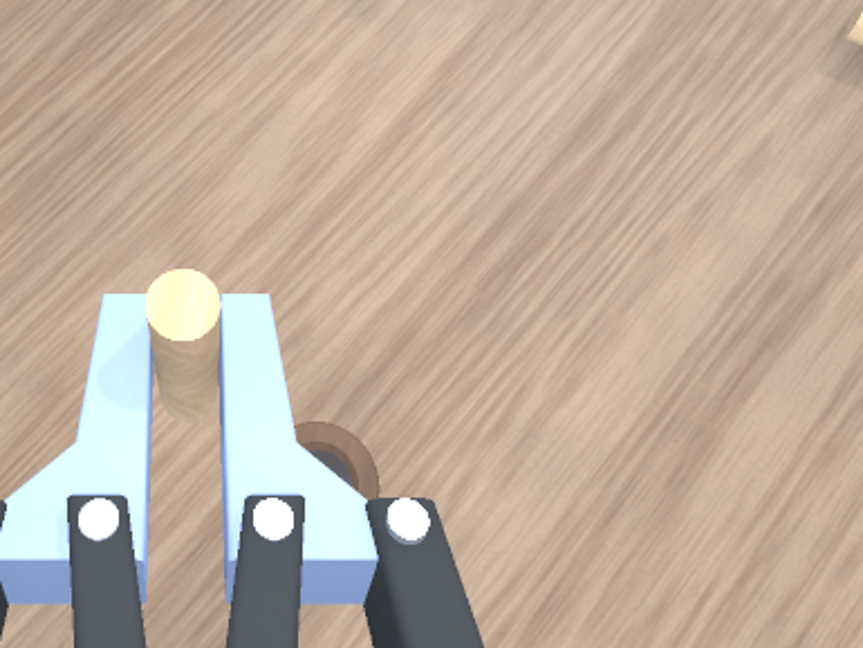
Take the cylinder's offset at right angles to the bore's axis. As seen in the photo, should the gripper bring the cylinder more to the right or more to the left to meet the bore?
It should bring it more to the right.
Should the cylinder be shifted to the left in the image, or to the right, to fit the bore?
It should be shifted to the right.
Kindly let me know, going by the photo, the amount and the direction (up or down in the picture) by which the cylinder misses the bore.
Up, 13.2 mm
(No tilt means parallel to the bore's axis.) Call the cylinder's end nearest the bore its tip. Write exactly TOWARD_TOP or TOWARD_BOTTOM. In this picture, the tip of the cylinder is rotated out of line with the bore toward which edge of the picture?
TOWARD_BOTTOM
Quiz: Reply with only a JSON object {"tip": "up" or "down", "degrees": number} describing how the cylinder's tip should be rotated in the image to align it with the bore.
{"tip": "up", "degrees": 2}
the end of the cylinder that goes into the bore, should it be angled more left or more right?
right
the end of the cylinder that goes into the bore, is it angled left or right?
left
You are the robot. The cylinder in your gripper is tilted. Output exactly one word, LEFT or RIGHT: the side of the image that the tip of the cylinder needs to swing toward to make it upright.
RIGHT
